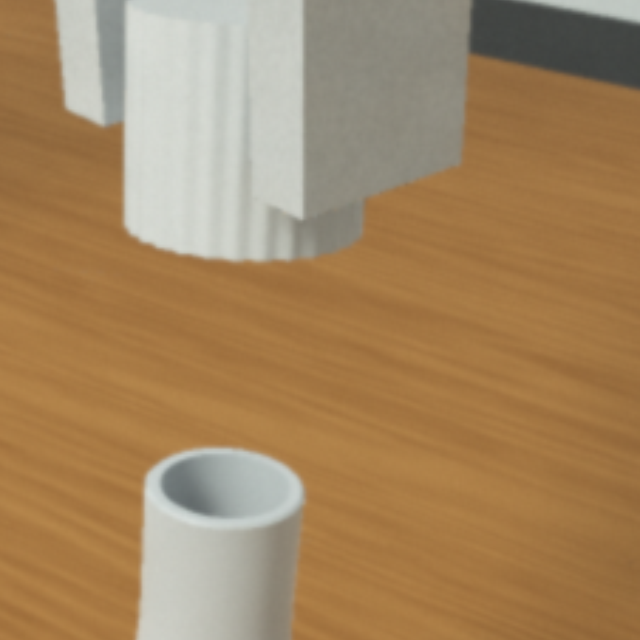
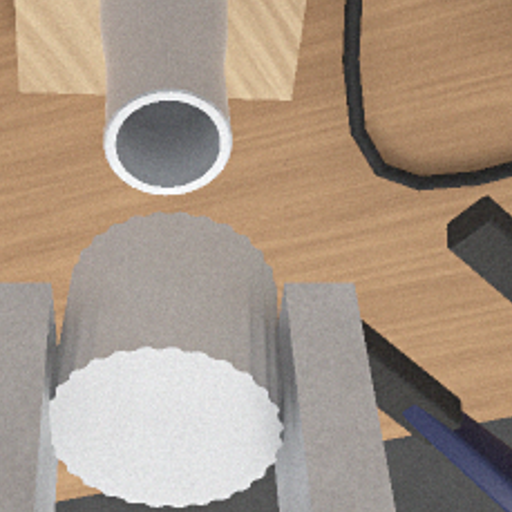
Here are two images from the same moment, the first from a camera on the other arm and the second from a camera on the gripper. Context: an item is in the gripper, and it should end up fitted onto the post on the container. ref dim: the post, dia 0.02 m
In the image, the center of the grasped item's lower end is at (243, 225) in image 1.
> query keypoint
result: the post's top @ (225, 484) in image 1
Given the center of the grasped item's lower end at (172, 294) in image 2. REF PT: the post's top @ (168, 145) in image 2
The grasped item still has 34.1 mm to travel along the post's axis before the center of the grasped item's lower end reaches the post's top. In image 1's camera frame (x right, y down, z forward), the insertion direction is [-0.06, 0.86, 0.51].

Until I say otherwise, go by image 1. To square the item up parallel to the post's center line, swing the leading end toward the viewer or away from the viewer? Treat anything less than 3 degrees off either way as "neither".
away
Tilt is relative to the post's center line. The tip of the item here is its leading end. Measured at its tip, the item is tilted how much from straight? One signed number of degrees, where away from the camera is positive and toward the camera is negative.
-3.9°
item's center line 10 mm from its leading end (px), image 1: (247, 136)
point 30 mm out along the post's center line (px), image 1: (240, 259)
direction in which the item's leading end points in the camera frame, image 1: [-0.04, 0.89, 0.45]
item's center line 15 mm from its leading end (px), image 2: (167, 376)
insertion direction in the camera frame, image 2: [0.00, -0.66, 0.75]
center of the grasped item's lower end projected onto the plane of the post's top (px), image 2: (168, 145)
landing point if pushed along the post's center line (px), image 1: (225, 484)
